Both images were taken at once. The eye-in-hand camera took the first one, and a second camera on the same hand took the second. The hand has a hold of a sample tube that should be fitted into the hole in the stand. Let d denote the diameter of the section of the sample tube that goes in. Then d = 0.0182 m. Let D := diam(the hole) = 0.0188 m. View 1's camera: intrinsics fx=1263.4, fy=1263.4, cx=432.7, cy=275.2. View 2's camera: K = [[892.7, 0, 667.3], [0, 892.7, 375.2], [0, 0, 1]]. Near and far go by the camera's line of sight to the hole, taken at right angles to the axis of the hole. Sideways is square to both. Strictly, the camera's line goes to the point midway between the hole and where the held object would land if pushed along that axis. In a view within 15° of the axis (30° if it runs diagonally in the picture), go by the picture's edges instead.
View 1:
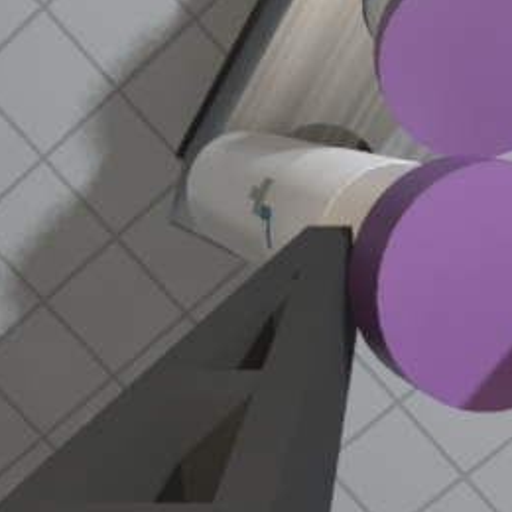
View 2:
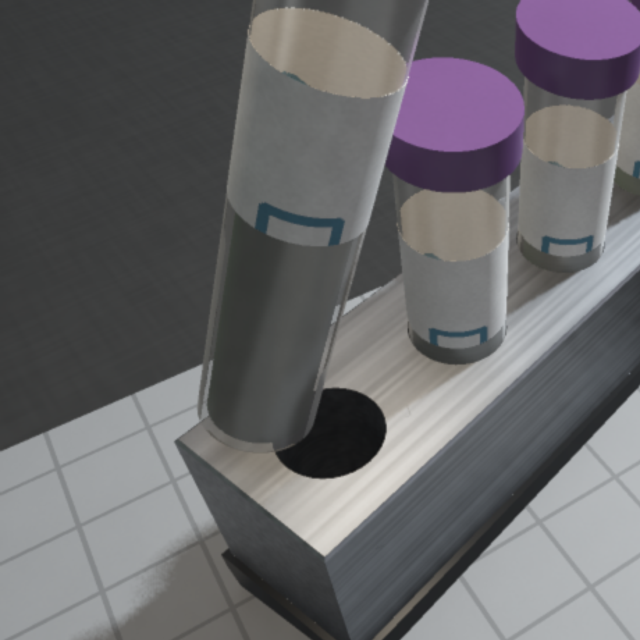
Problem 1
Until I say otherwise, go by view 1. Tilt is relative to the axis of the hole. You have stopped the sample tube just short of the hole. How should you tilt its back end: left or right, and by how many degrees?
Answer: Left, 14.8°
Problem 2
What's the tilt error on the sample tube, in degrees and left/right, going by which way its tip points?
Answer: 14.8° left
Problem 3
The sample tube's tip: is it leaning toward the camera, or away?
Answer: away
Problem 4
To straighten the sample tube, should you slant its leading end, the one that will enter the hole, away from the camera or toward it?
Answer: toward
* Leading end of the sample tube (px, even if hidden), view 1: [244, 189]
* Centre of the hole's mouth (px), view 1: [321, 182]
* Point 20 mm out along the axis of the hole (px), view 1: [326, 219]
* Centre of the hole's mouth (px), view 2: [330, 431]
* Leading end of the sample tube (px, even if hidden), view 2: [257, 413]
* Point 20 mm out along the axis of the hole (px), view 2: [312, 362]
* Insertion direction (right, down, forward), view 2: [-0.16, 0.59, 0.79]
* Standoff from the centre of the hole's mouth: 2.7 mm
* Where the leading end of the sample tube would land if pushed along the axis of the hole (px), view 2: [260, 422]
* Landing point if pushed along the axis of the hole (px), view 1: [245, 184]
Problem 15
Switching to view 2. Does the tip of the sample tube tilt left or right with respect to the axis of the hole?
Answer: Left
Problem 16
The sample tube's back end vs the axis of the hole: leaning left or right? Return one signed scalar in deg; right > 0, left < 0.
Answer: 17.8
